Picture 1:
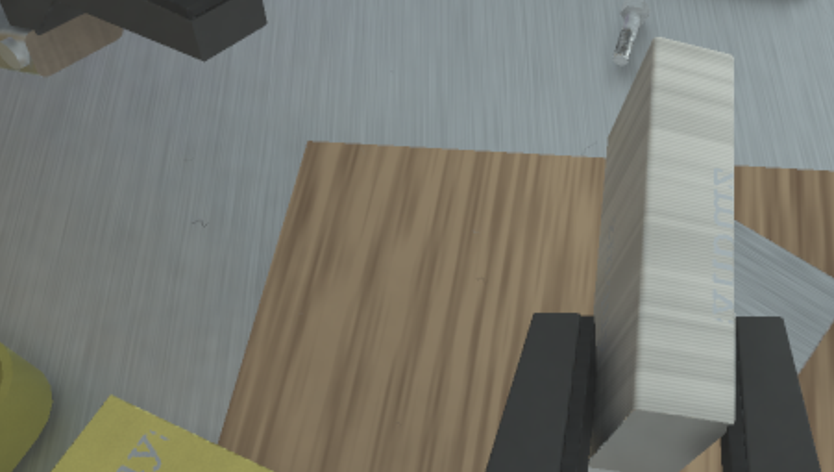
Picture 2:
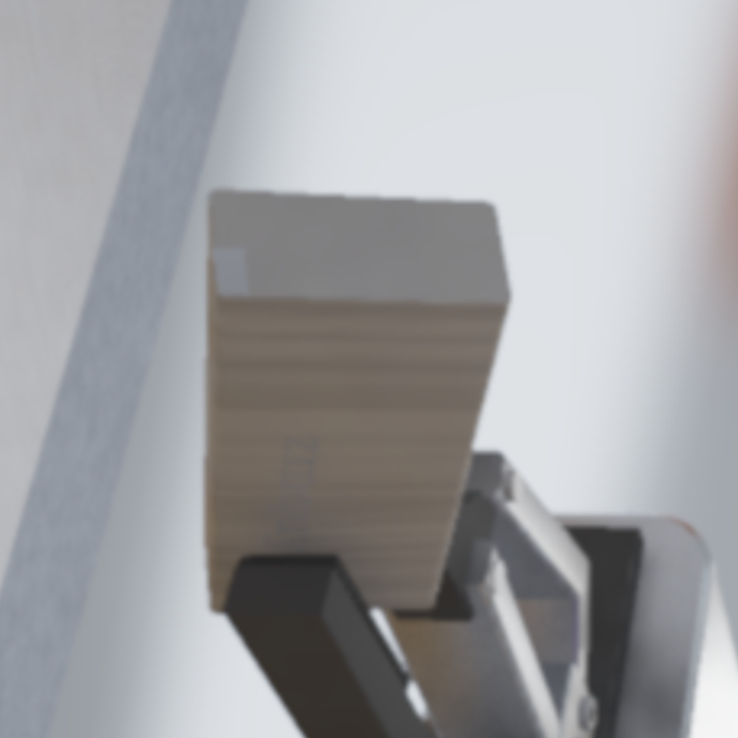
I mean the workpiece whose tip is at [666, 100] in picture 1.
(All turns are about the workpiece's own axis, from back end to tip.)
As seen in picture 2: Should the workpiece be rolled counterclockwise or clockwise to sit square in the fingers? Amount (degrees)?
18° clockwise

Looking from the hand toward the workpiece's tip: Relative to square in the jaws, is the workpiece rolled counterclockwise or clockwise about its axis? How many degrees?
18° clockwise

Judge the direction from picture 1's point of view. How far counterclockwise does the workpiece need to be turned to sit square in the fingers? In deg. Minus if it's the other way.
18

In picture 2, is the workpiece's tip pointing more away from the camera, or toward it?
toward

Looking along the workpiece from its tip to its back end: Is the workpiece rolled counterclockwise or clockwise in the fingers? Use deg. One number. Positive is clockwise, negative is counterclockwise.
-18
